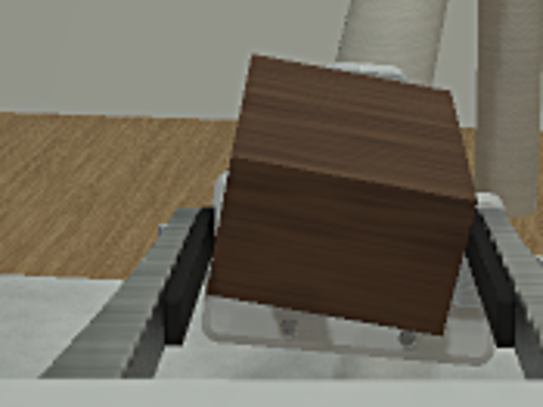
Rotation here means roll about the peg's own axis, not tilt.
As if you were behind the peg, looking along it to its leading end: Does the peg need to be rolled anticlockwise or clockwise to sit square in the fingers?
Anticlockwise
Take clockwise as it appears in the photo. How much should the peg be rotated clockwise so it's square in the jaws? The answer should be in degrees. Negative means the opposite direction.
-11
